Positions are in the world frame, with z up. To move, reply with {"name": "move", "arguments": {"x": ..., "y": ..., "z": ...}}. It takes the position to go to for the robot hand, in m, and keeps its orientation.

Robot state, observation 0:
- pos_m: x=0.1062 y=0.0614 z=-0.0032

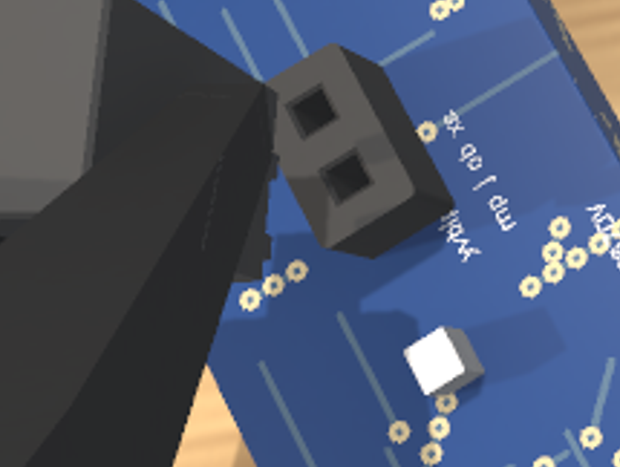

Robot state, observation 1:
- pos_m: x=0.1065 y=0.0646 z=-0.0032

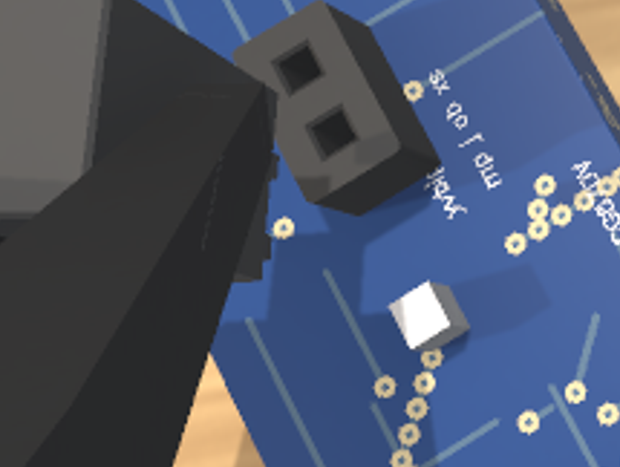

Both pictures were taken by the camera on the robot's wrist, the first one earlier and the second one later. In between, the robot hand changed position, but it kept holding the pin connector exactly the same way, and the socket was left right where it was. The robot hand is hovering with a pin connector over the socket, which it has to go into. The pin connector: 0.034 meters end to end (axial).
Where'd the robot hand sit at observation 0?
x=0.1062 y=0.0614 z=-0.0032
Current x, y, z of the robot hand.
x=0.1065 y=0.0646 z=-0.0032
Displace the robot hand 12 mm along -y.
{"name": "move", "arguments": {"x": 0.1065, "y": 0.0526, "z": -0.0032}}
